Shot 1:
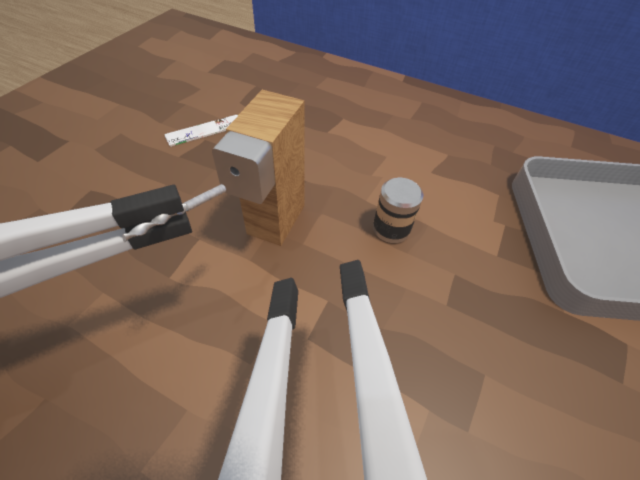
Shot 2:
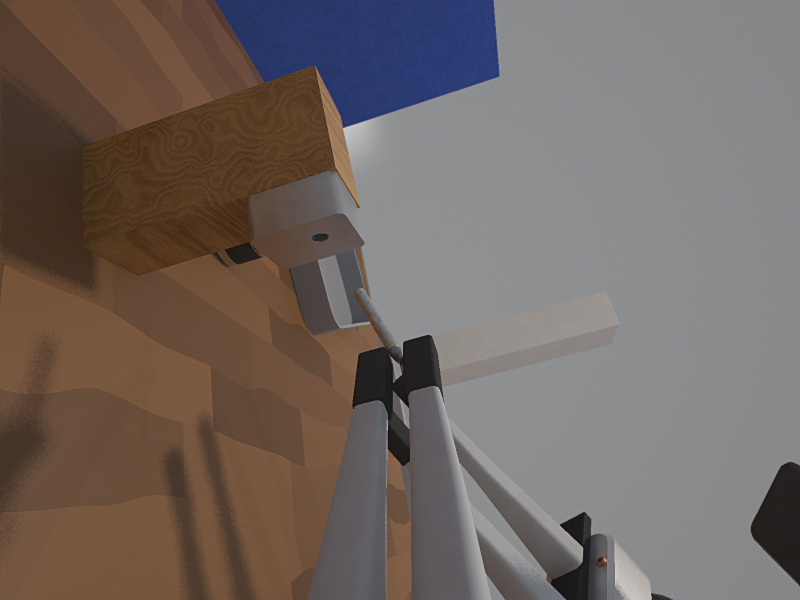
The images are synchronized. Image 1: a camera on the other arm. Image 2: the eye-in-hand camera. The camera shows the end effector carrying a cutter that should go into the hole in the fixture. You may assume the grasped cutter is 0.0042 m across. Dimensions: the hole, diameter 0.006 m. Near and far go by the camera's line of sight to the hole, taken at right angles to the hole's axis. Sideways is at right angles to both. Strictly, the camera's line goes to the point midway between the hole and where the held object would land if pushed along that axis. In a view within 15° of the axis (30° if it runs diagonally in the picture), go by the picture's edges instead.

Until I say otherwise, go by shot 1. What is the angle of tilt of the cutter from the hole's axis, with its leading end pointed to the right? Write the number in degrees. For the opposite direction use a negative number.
17
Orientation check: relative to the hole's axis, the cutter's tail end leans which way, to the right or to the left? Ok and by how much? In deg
17 deg left
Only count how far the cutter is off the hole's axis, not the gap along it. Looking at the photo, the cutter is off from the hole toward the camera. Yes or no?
Yes
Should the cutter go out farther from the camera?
Yes
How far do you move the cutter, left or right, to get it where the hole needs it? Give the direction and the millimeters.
0.8 mm left
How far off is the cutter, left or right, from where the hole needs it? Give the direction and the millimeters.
0.8 mm right
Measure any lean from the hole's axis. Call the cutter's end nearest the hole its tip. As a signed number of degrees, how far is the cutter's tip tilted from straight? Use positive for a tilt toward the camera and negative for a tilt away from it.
-12°
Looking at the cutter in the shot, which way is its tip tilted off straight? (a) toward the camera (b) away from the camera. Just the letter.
b
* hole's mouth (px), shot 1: (234, 171)
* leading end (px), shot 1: (223, 188)
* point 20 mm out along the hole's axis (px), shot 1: (215, 195)
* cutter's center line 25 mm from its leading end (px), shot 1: (186, 206)
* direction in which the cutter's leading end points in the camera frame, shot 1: [0.46, -0.44, 0.77]
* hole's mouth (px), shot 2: (320, 238)
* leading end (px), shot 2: (358, 291)
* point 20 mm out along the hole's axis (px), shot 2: (329, 290)
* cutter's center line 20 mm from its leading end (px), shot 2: (385, 335)
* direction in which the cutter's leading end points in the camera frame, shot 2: [-0.48, -0.73, 0.49]
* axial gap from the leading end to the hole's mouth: 20.5 mm
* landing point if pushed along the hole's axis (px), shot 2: (347, 239)
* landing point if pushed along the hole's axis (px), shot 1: (243, 163)
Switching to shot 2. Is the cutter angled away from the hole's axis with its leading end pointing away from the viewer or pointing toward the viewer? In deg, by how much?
13 deg away
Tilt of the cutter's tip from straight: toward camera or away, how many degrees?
Away, 13°
